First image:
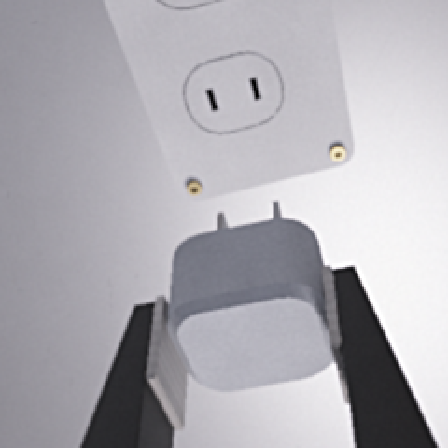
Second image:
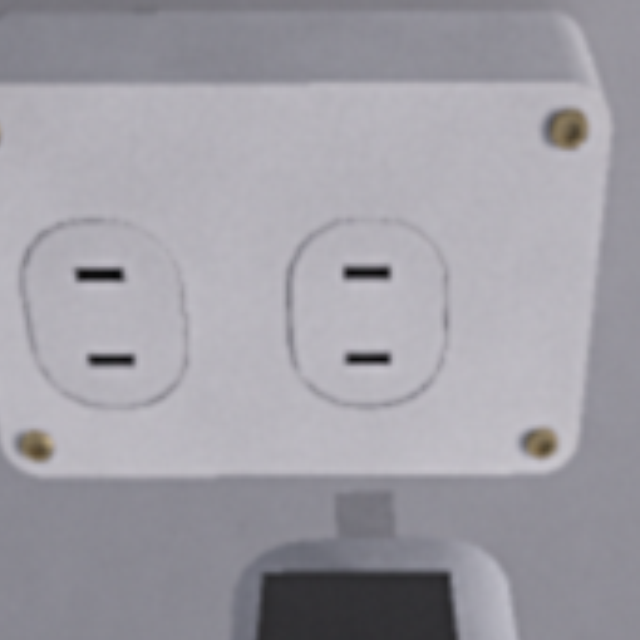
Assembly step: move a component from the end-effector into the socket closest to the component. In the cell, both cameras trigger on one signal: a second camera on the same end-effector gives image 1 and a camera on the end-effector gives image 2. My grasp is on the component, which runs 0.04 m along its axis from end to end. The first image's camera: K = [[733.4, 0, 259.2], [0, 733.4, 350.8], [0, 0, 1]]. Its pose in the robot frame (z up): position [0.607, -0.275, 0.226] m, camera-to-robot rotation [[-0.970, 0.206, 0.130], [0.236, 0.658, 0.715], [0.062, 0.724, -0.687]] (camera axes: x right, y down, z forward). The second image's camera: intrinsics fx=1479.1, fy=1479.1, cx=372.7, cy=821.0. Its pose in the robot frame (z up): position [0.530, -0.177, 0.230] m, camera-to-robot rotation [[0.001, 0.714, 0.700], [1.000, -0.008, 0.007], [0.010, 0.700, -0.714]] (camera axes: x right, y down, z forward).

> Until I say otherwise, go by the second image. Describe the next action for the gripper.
Swing the component's tail end 3° closer to the camera, pivoting on its tip. Shift the component 0.08 cm right and 0.19 cm farther from the camera. Then slide it straight in.
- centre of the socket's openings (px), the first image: (233, 94)
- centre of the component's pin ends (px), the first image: (250, 216)
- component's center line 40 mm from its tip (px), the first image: (254, 347)
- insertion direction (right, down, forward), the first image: [-0.06, -0.72, 0.69]
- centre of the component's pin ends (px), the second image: (363, 543)
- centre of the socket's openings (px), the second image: (367, 317)
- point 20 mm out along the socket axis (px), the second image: (368, 386)
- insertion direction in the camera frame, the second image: [-0.01, -0.70, 0.71]
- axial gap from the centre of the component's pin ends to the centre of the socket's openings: 5.97 cm
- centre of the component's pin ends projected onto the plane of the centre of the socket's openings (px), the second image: (361, 304)
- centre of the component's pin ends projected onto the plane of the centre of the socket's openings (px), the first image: (239, 90)
